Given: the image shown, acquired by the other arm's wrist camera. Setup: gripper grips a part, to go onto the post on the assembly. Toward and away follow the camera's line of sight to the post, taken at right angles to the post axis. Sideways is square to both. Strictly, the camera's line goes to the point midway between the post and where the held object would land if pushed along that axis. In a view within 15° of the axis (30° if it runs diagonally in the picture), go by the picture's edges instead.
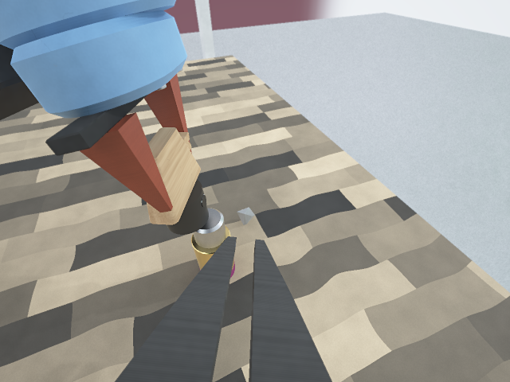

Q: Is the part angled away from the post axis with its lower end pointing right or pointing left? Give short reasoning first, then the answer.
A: Lower end at (188, 217)
50 mm back along its center line: (167, 164)
If it were straight, that would be at (171, 164)
The difference has a component of 4.1 px left
At about 1.71 px/mm, that's 4.1 / 1.71 = 2.4 mm
Its rear end leans asin(2.4 / 50) = 3° that way, so its lower end points right
Final answer: right
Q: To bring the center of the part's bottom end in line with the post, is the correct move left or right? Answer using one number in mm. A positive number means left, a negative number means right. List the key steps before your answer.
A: Lower end at (188, 217), post at (206, 218)
Gap along the axis ≈ 1.0 mm
Pushed straight on, it lands at (188, 218)
Its miss has a component of 17.8 px left
Scale that way ≈ 1.37 px/mm
Offset = 17.8 / 1.37 = 13.0 mm
Final answer: -13.0
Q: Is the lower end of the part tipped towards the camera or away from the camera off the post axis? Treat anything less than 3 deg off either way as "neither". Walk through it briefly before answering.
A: Lower end at (188, 217)
50 mm back along its center line: (167, 164)
If it were straight, that would be at (171, 164)
The difference has a component of 1.0 px away from the camera
At about 0.94 px/mm, that's 1.0 / 0.94 = 1.1 mm
Its rear end leans asin(1.1 / 50) = 1° that way, so its lower end points towards the camera
Final answer: neither
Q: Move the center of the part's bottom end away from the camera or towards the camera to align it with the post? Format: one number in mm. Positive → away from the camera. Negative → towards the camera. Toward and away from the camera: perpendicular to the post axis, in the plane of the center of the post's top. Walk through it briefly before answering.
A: Lower end at (188, 217), post at (206, 218)
Gap along the axis ≈ 1.0 mm
Pushed straight on, it lands at (188, 218)
Its miss has a component of 4.7 px away from the camera
Scale that way ≈ 0.98 px/mm
Offset = 4.7 / 0.98 = 4.8 mm
Final answer: -4.8
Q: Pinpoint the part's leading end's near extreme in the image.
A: (191, 233)
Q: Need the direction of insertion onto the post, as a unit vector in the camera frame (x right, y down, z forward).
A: [0.02, 0.72, 0.69]
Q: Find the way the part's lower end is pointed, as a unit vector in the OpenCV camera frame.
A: [0.07, 0.72, 0.69]
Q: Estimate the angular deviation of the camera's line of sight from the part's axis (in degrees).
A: 45
